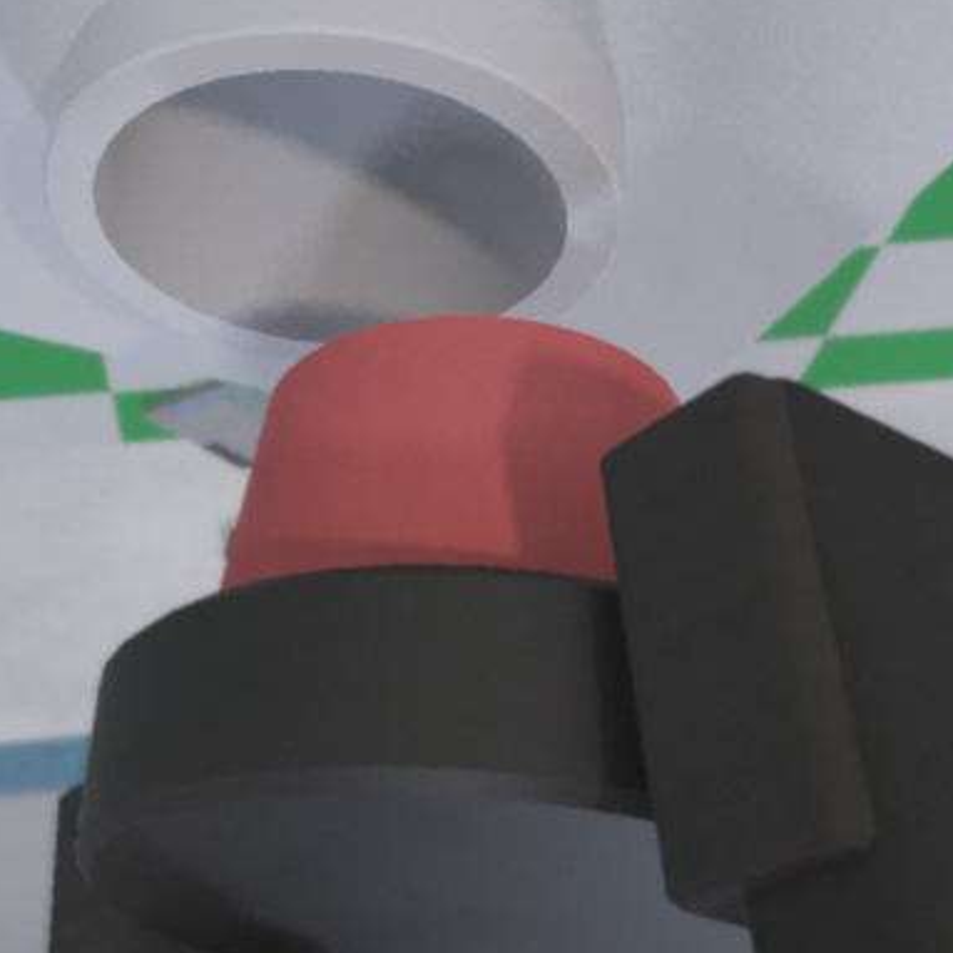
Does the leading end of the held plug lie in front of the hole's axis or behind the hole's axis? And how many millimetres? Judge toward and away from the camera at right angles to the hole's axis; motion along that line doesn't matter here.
behind, 4.7 mm
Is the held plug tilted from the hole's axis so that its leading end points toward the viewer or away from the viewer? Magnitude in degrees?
away, 2°
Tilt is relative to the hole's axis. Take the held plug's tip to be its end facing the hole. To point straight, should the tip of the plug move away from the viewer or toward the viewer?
toward
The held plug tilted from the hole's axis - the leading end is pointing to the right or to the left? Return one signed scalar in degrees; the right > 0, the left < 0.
-1
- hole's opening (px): (325, 223)
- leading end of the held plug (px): (471, 430)
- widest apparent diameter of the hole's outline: 476 px
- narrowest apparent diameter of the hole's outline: 271 px
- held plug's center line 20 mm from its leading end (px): (465, 700)
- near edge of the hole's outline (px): (327, 70)
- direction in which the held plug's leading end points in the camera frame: [0.11, -0.84, 0.53]
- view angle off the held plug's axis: 60°
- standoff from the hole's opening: 13.4 mm
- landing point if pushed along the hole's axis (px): (480, 270)
